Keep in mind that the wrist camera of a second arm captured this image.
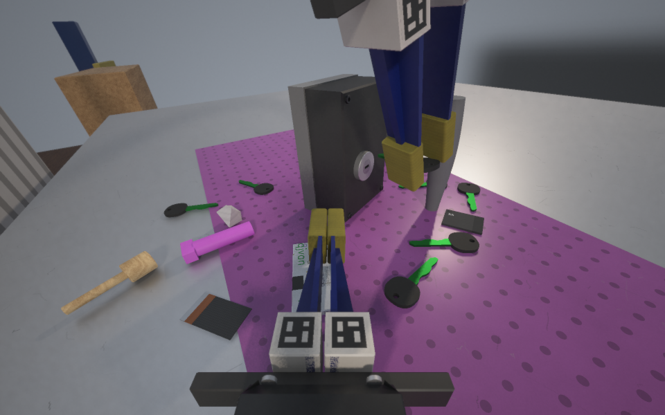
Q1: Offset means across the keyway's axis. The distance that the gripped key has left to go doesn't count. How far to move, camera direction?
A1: 5.6 mm away from the camera.
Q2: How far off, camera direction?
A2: 5.6 mm too close to the camera.
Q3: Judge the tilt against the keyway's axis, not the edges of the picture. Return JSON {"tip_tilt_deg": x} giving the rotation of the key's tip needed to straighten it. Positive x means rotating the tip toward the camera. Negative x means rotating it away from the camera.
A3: {"tip_tilt_deg": 20}
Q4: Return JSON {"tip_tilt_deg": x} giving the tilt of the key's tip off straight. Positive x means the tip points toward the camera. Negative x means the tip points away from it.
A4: {"tip_tilt_deg": -20}
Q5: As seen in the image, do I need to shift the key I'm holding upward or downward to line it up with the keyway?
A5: downward
